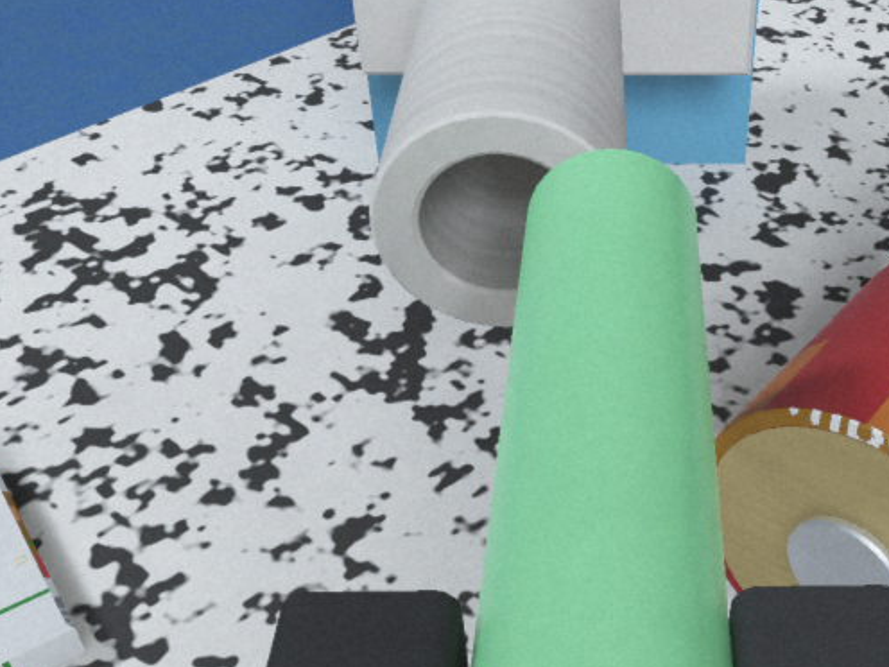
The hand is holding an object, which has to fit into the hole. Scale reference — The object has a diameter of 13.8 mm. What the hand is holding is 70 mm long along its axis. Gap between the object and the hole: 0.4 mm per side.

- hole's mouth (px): (500, 228)
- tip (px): (611, 223)
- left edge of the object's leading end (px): (527, 217)
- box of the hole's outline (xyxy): [418, 157, 581, 292]
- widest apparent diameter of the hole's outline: 164 px
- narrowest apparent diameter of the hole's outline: 135 px
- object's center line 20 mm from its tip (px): (608, 383)
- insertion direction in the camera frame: [-0.03, -0.61, 0.79]
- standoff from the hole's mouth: 7.4 mm
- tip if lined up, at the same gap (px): (494, 277)
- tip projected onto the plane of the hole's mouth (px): (610, 175)
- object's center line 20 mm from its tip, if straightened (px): (615, 385)
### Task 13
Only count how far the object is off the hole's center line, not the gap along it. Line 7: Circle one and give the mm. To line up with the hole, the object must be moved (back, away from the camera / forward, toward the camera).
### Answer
Back, away from the camera, 6.0 mm
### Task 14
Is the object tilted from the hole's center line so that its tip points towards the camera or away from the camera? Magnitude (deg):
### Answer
0°
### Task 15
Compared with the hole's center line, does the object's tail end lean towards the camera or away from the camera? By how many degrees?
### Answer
0°
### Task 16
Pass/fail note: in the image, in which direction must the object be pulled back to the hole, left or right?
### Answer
Left
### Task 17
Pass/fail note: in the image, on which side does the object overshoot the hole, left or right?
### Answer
Right
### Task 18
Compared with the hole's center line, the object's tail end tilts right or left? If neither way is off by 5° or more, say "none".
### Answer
none
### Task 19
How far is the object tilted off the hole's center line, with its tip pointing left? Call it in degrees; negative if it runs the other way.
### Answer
-1
